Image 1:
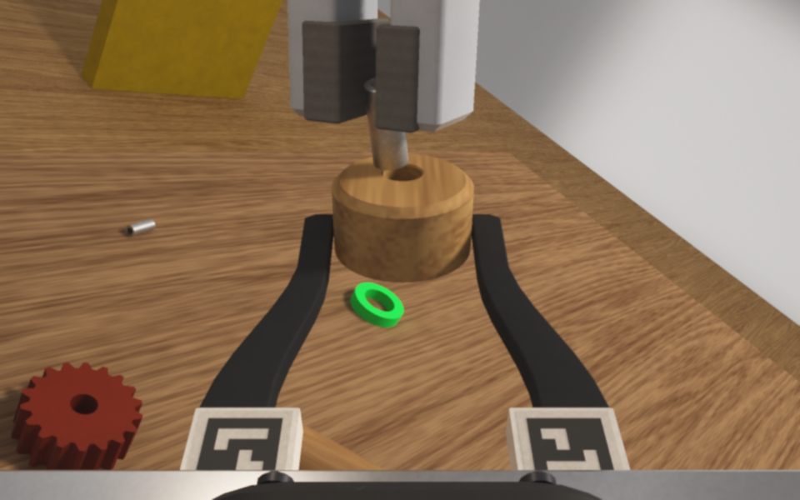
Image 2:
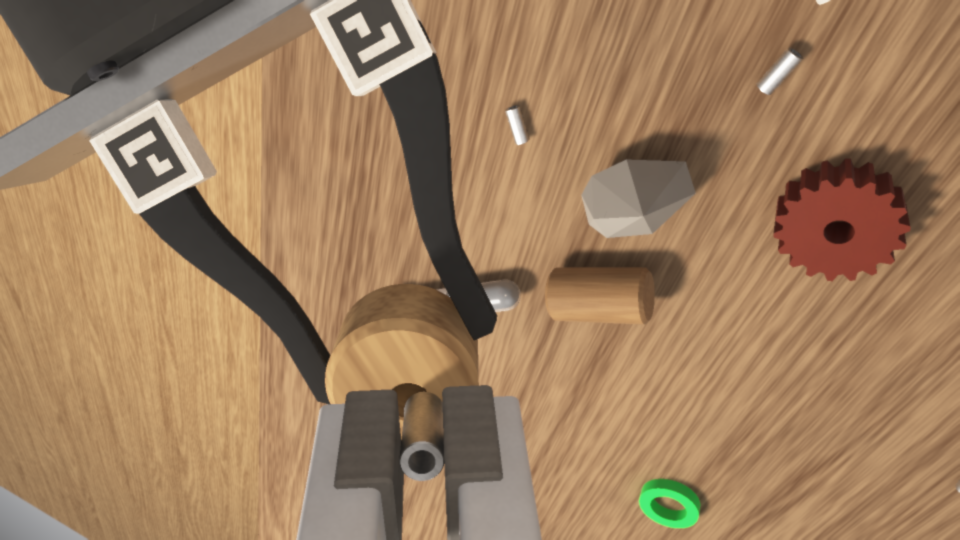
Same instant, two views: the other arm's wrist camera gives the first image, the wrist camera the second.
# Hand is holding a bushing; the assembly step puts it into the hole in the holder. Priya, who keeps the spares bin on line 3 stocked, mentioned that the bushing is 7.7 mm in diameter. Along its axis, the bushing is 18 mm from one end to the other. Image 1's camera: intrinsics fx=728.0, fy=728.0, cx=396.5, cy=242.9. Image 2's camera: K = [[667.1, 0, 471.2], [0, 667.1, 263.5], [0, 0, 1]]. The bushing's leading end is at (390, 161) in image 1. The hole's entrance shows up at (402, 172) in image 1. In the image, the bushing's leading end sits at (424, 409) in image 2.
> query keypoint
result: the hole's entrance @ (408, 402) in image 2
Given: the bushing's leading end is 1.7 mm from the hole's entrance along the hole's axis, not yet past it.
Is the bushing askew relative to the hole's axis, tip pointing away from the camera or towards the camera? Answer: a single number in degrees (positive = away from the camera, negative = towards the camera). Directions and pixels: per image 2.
8
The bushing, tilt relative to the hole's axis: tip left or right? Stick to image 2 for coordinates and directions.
left
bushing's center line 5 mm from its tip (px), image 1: (388, 141)
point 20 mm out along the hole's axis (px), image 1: (403, 82)
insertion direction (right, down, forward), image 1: [0.00, 0.87, 0.50]
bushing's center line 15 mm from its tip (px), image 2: (422, 451)
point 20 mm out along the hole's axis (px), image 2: (398, 471)
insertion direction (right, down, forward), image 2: [0.00, -0.40, 0.91]
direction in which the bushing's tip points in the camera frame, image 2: [-0.05, -0.28, 0.96]
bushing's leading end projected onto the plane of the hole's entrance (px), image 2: (424, 404)
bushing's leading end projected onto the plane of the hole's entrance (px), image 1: (390, 168)
